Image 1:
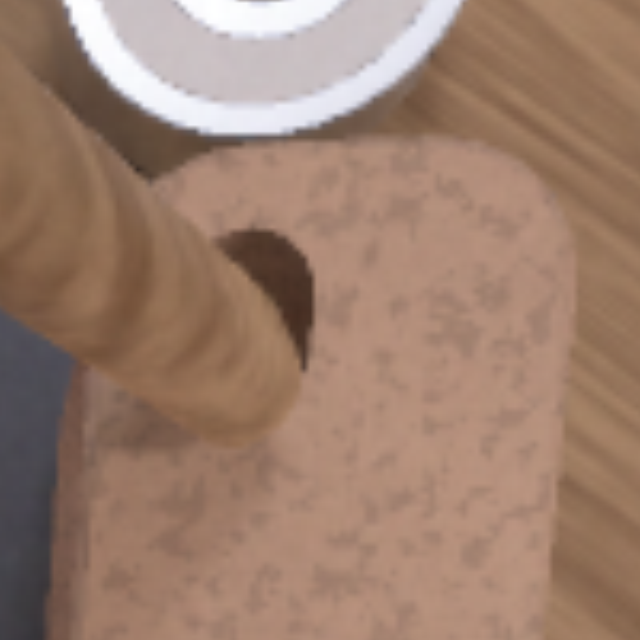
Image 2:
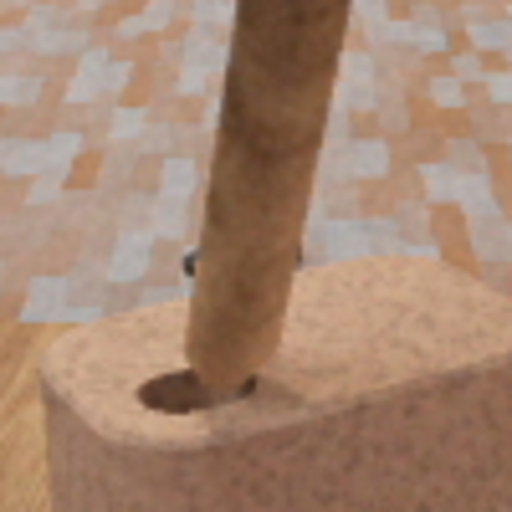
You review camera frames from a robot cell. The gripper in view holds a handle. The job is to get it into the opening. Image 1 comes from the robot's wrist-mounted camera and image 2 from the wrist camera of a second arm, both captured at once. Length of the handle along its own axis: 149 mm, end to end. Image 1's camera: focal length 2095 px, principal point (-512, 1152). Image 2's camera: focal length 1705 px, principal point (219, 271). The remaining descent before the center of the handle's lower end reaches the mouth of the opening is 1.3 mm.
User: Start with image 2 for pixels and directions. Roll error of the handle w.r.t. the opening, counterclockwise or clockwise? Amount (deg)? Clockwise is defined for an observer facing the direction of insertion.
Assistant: counterclockwise, 27 deg
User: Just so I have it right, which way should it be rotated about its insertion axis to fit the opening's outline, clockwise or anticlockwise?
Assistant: Clockwise
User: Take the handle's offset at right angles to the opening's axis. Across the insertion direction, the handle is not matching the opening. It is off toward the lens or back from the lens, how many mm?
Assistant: Back from the lens, 2 mm.
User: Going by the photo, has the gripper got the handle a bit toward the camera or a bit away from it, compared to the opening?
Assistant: A bit away from the camera, 2 mm.
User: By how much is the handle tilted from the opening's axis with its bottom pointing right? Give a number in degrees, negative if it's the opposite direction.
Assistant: -8
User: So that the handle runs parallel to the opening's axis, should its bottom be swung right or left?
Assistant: right
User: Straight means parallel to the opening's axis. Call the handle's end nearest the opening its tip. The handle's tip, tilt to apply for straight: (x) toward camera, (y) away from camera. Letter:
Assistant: x
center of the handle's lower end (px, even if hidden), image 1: (245, 375)
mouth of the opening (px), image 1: (242, 323)
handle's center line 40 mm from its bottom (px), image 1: (69, 238)
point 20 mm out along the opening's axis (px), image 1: (282, 251)
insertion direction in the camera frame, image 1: [0.21, -0.14, 0.97]
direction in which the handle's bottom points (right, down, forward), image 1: [0.56, -0.10, 0.82]
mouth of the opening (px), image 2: (196, 388)
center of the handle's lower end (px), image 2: (227, 368)
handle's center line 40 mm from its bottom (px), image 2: (279, 84)
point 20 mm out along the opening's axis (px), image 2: (188, 221)
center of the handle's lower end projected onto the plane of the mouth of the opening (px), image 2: (227, 378)
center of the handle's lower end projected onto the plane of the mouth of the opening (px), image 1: (242, 379)
